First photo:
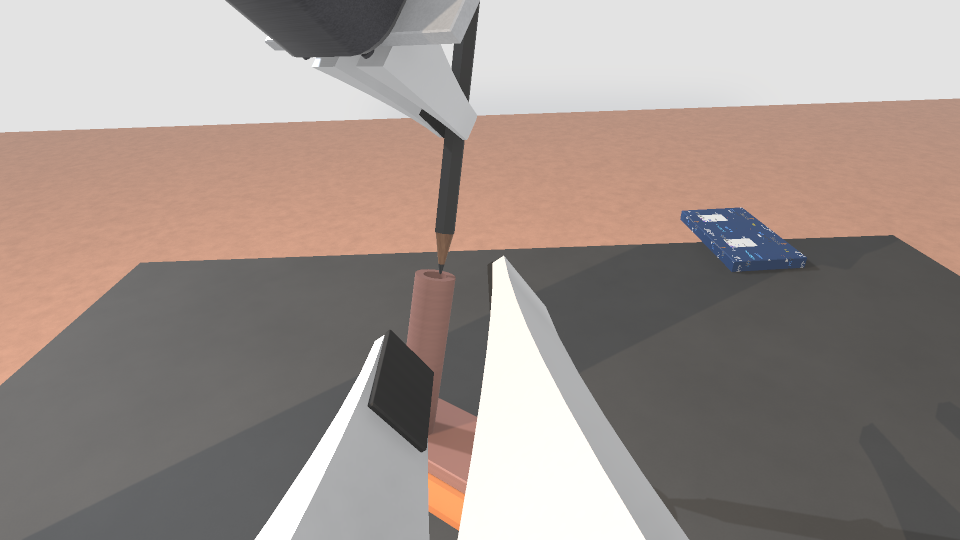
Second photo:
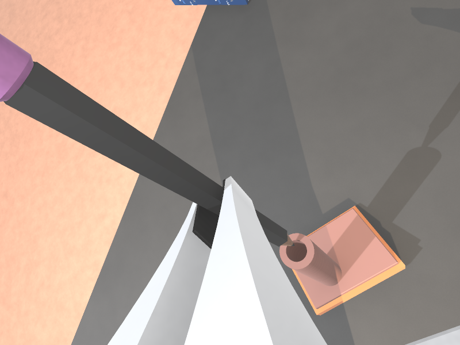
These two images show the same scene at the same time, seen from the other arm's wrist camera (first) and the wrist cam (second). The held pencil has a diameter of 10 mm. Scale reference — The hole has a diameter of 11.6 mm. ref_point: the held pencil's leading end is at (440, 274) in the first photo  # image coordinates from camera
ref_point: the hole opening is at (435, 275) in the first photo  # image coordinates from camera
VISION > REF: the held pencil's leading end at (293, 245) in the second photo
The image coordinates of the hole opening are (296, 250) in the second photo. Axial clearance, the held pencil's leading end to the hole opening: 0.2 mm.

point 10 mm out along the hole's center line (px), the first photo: (438, 254)
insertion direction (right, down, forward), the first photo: [-0.15, 0.95, 0.26]
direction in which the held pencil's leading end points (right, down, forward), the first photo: [-0.12, 0.97, 0.22]
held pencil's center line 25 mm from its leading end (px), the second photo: (274, 233)
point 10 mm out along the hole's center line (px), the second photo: (290, 246)
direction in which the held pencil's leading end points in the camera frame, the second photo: [0.53, 0.41, 0.74]
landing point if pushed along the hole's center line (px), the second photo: (293, 245)
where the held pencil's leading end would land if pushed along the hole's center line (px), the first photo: (440, 274)
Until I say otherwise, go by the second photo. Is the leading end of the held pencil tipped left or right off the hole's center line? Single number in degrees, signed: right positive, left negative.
+3
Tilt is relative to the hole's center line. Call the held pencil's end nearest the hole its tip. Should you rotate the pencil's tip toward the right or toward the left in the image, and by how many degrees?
Toward the left, 3°
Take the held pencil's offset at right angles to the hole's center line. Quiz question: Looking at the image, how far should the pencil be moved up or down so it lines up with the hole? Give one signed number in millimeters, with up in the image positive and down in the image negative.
-3.1 mm
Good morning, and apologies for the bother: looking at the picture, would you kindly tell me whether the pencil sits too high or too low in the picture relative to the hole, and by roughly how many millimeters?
Too high, by 3.1 mm
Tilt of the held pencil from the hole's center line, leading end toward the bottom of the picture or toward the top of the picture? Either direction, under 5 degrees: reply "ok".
ok
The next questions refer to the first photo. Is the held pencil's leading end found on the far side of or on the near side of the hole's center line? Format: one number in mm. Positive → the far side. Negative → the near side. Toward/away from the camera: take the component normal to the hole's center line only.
+2.4
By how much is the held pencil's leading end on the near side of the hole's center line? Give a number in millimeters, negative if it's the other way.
-2.4
